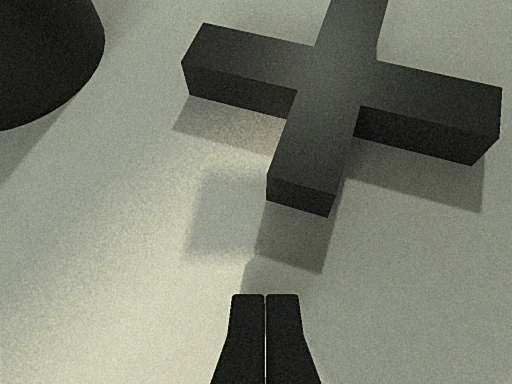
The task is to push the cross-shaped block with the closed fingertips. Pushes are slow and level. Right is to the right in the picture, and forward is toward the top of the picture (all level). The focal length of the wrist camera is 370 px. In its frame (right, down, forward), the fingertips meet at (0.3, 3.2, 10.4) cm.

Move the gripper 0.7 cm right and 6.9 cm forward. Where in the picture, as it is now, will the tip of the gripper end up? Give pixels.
(281, 109)

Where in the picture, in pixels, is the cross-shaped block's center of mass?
(332, 91)

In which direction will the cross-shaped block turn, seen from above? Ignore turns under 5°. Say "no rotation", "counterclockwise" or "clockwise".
clockwise

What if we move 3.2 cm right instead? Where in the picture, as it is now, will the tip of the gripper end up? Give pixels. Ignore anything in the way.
(377, 306)

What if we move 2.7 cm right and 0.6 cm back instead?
(363, 330)
